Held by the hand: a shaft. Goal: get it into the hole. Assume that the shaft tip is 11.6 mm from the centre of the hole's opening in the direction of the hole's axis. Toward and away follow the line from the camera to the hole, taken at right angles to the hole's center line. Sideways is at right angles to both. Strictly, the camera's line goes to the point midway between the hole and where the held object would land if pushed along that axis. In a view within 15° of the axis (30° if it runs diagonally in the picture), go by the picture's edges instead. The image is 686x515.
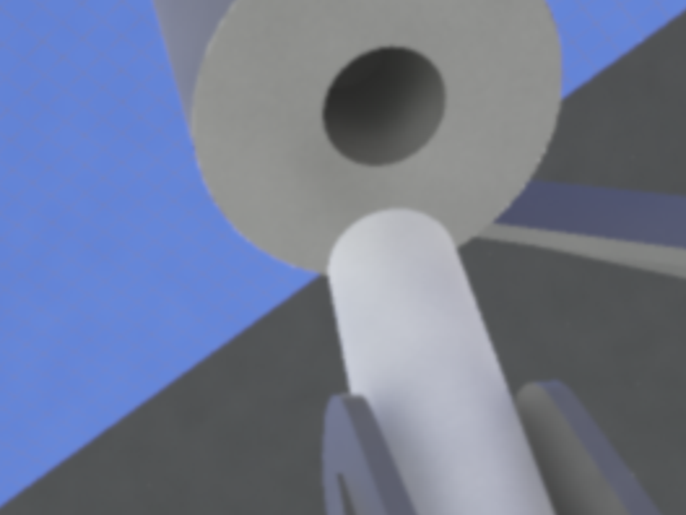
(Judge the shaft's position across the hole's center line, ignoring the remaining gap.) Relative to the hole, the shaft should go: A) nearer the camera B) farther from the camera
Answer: A
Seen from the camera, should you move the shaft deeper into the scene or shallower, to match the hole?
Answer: Shallower
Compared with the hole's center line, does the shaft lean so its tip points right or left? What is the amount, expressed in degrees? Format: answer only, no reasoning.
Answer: 6° right
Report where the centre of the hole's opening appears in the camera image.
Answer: [384, 107]
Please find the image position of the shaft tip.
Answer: [389, 258]
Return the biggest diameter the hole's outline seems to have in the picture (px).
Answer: 130
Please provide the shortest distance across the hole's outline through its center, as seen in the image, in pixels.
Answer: 112
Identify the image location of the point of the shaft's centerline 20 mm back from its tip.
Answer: [414, 346]
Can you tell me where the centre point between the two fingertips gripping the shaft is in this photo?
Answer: [428, 428]
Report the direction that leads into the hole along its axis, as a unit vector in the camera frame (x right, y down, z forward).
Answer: [-0.06, -0.55, 0.83]
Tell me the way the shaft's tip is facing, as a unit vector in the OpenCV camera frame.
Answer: [0.04, -0.57, 0.82]
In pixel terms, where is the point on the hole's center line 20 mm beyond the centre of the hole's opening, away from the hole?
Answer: [427, 173]
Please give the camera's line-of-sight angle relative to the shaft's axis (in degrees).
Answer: 29
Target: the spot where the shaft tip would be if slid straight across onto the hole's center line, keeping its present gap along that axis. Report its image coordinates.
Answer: [408, 144]
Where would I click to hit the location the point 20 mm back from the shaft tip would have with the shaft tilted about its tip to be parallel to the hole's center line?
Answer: [434, 343]
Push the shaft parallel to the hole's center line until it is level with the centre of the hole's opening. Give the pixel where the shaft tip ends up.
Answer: [368, 216]
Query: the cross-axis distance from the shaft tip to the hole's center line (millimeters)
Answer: 14.4
